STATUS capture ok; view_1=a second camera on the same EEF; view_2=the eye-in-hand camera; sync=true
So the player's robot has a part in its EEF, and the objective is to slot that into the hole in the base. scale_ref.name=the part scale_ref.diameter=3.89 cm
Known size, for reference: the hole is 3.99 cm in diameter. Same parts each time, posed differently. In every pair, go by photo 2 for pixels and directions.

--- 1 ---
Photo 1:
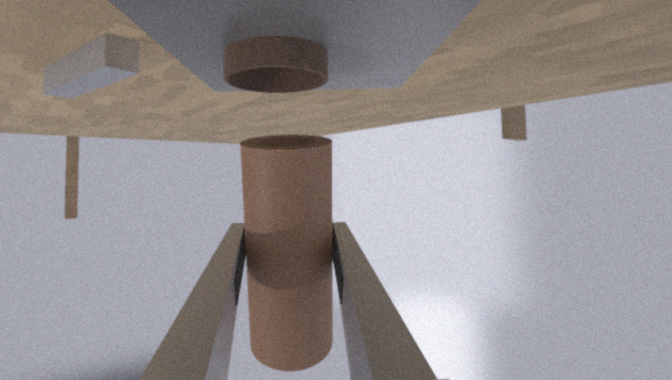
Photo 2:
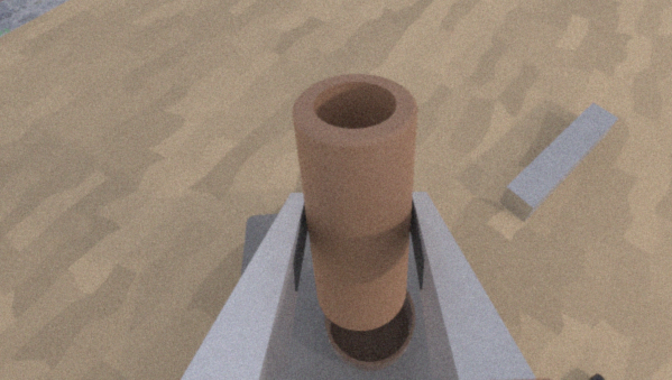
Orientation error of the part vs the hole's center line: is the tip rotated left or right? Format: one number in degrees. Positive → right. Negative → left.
1
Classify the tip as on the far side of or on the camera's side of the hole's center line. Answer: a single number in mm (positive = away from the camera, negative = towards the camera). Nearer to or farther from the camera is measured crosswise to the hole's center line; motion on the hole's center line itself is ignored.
4.6

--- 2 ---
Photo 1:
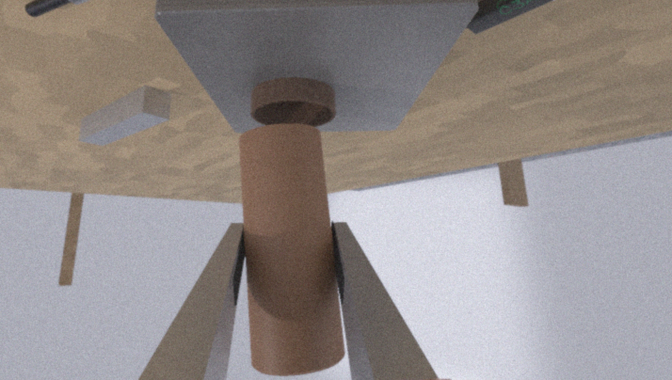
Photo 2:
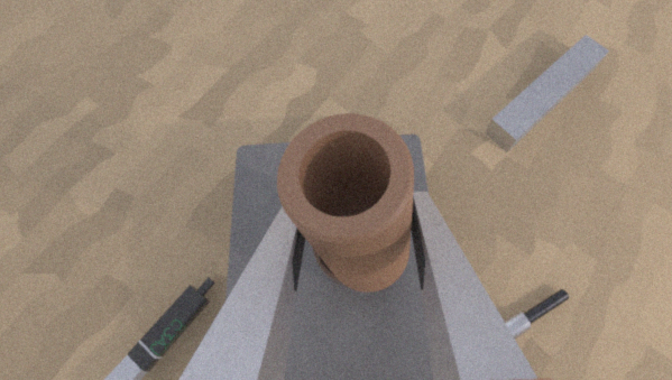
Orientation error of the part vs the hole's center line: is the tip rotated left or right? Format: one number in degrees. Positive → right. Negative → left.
5
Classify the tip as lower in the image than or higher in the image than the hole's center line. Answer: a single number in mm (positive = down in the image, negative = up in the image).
7.4

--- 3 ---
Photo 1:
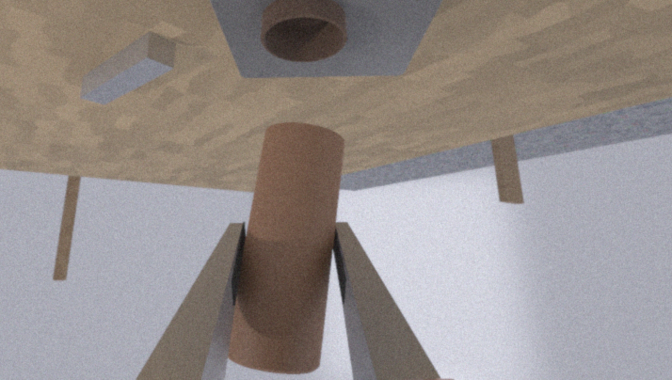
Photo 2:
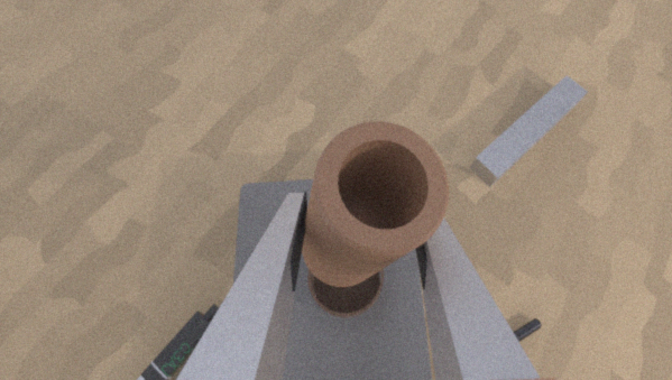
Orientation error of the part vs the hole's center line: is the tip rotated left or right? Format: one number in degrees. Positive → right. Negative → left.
-9
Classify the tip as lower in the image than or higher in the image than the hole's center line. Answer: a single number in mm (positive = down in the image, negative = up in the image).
-6.6

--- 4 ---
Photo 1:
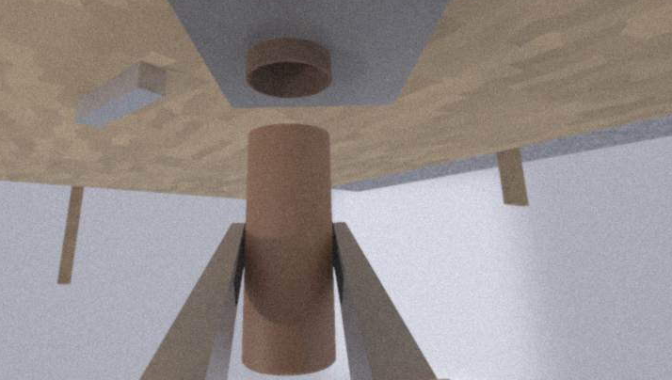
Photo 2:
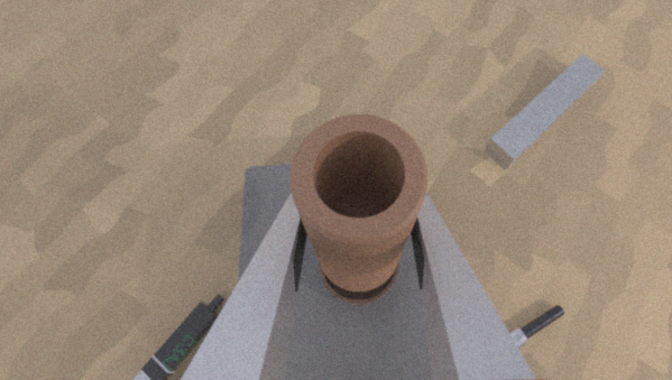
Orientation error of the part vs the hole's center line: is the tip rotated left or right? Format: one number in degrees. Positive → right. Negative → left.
0
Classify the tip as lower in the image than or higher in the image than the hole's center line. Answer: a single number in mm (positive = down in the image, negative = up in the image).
0.0
